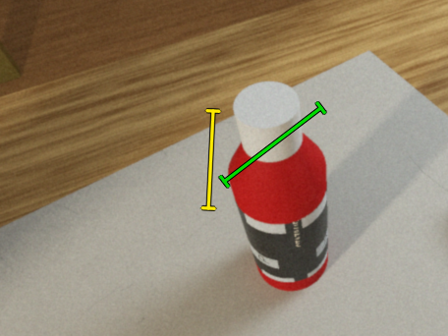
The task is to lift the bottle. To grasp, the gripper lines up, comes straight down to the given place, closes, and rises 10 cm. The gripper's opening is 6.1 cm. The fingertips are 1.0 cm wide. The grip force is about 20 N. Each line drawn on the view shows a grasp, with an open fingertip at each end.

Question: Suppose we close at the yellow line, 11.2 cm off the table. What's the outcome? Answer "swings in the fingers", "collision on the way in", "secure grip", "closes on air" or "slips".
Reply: closes on air
